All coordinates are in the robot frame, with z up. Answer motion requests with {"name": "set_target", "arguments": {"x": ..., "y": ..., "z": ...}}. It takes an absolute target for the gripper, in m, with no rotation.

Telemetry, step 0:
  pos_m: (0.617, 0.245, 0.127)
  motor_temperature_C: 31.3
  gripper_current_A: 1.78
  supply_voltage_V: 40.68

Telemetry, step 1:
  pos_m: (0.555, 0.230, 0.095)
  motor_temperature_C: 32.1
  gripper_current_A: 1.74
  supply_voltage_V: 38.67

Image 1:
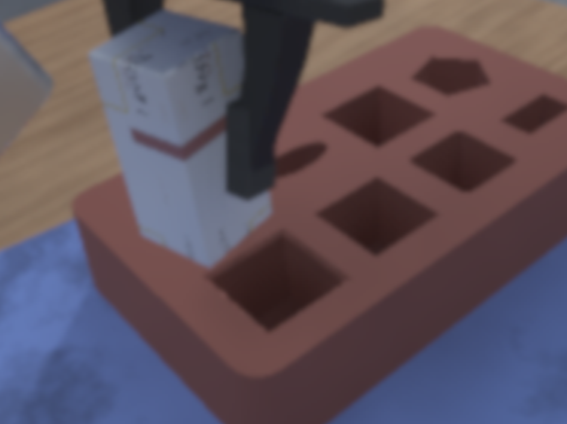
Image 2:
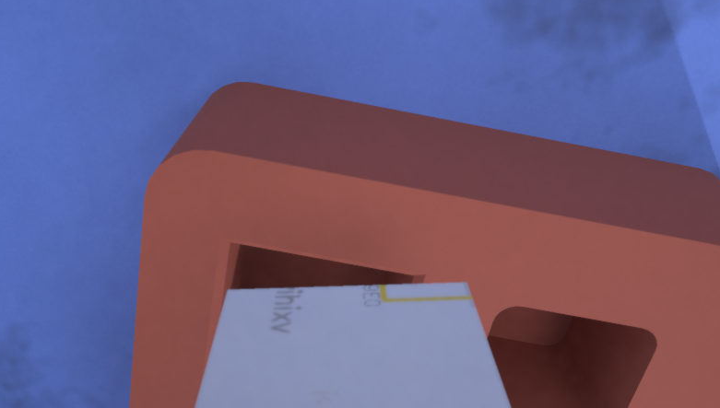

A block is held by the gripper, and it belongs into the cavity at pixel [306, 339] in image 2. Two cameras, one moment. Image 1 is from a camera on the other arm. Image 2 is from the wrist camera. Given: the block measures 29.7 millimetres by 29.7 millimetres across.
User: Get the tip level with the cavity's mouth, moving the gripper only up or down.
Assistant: {"name": "set_target", "arguments": {"x": 0.555, "y": 0.230, "z": 0.062}}

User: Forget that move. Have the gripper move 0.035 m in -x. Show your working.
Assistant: Now at (0.555, 0.230, 0.095)
Move by (-0.035, 0.000, 0.000)
x: 0.555 - 0.035 = 0.520
y: 0.230 + 0.000 = 0.230
z: 0.095 + 0.000 = 0.095
Answer: {"name": "set_target", "arguments": {"x": 0.520, "y": 0.230, "z": 0.095}}

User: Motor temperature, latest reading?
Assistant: 32.1 C
